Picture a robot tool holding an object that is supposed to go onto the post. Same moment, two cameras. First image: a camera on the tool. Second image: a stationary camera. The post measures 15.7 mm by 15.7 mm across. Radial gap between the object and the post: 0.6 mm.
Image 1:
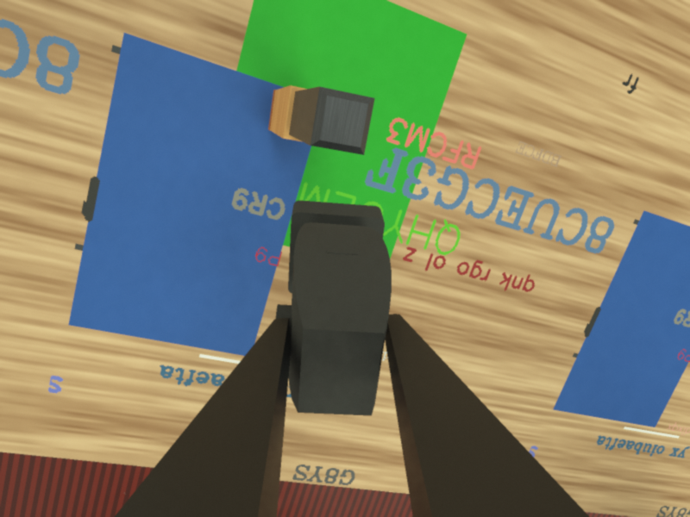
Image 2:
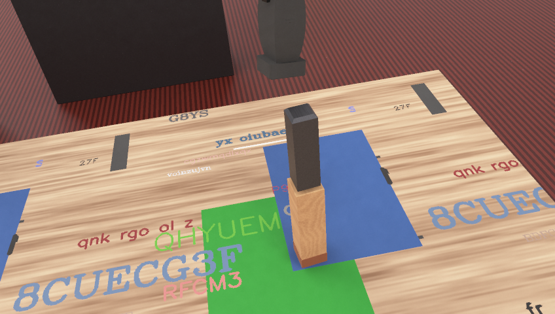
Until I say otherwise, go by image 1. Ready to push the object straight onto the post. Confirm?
No. Tilt the object's back end 10° right and 9° up in the image, pivoting on its leading end. Turn it 7° clockwise, as seen from its back end. Move the object 4.7 mm right and 31.5 mm up in the image. Then slide it straight on.

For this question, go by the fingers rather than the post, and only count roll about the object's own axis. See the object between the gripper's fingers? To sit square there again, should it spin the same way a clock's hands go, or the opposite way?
It should spin the opposite way to a clock's hands, by 7°.

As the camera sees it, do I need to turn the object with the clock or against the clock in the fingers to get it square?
against

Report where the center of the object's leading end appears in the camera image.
(334, 243)

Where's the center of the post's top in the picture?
(344, 122)

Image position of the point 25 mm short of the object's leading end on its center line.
(336, 288)

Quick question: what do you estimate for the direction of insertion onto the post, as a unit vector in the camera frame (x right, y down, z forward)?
[-0.22, -0.30, 0.93]

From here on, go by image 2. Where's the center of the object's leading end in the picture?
(280, 72)

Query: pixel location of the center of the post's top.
(300, 110)

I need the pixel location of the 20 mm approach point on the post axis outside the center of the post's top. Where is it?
(298, 80)

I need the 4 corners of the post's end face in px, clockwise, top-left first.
(287, 107), (306, 103), (313, 113), (294, 118)

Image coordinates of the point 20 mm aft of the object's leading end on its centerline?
(280, 39)

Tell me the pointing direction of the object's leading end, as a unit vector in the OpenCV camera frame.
[0.00, 0.89, 0.46]

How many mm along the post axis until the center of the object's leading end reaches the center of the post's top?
8.7 mm

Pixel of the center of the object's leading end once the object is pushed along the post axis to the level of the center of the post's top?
(281, 84)

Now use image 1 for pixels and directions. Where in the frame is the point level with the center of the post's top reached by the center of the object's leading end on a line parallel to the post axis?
(328, 235)
